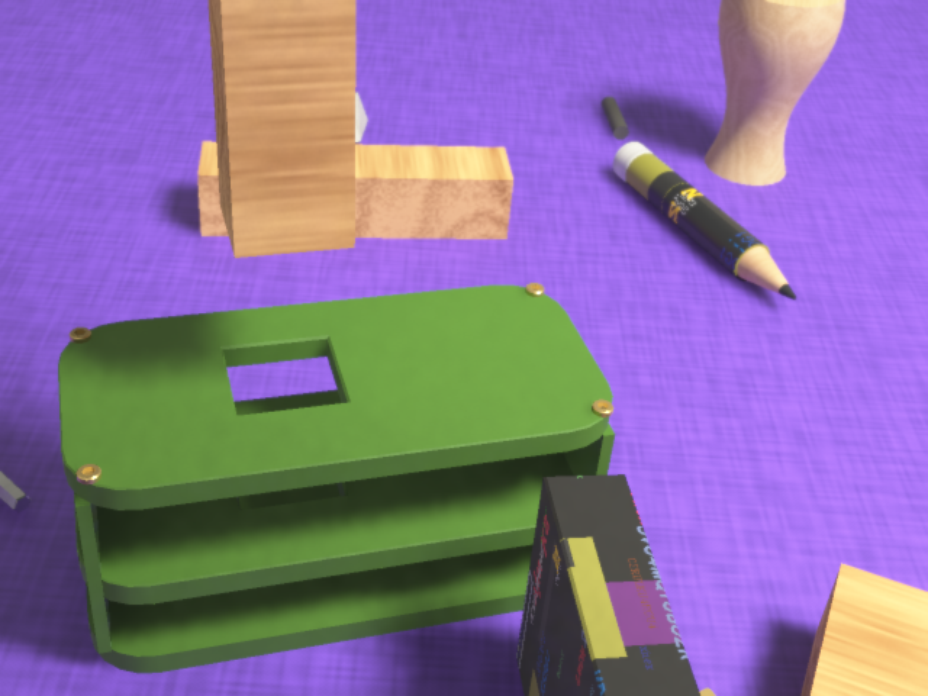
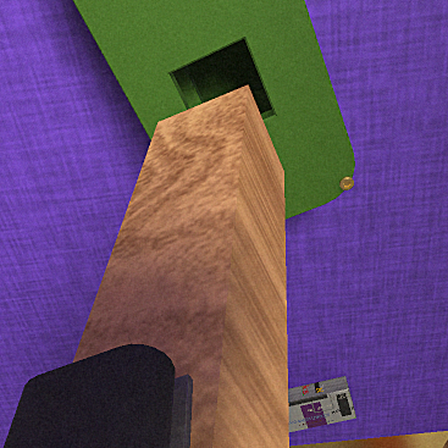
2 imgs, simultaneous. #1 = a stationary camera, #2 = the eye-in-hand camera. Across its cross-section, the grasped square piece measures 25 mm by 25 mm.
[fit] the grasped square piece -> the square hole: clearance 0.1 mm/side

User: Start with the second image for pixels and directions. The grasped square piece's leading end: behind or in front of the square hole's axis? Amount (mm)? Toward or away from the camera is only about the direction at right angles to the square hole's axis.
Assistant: In front, 0.8 mm

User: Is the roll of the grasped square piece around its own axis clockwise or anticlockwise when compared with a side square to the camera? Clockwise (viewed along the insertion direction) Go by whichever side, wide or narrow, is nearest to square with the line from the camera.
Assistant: Anticlockwise

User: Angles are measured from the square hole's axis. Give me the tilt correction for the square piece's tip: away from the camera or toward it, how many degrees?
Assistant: Away from the camera, 2°

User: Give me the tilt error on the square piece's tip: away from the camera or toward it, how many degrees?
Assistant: Toward the camera, 2°

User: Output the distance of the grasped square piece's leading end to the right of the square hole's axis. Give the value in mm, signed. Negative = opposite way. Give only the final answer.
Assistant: -0.3

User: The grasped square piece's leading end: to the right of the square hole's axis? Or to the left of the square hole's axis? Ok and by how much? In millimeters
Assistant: Left, 0.3 mm

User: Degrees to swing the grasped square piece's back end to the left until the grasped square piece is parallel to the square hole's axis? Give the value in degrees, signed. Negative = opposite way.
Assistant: -4

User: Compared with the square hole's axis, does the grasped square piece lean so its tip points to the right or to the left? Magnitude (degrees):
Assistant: Right, 4°

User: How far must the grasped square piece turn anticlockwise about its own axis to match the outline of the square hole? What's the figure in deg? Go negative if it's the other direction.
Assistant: 0

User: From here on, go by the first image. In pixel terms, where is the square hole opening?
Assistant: (284, 373)

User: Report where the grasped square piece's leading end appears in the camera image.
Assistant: (285, 226)

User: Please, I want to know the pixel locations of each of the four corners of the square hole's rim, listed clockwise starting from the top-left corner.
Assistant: (222, 347), (327, 336), (347, 400), (236, 414)

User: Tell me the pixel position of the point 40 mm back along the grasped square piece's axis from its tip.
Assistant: (280, 44)

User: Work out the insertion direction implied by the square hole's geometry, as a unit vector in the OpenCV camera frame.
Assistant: [-0.07, 0.80, 0.59]

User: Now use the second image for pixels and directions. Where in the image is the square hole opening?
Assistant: (223, 95)

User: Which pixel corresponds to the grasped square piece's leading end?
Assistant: (222, 147)

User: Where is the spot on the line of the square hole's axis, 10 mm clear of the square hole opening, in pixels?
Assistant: (223, 107)

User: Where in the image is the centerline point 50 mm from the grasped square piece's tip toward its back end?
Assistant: (205, 262)

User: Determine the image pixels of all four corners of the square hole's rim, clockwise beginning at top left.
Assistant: (168, 74), (244, 39), (274, 115), (204, 145)

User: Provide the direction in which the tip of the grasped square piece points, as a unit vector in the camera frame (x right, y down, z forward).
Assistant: [0.05, -0.67, 0.74]

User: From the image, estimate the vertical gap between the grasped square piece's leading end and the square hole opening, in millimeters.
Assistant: 40.3 mm

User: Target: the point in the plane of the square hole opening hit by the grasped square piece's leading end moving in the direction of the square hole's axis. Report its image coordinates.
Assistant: (222, 92)

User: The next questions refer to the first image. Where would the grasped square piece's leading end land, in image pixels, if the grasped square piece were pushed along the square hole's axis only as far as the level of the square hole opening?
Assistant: (287, 373)

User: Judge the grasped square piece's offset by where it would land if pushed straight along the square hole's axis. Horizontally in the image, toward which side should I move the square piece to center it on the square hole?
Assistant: The left.

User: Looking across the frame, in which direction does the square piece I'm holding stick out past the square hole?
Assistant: To the right.
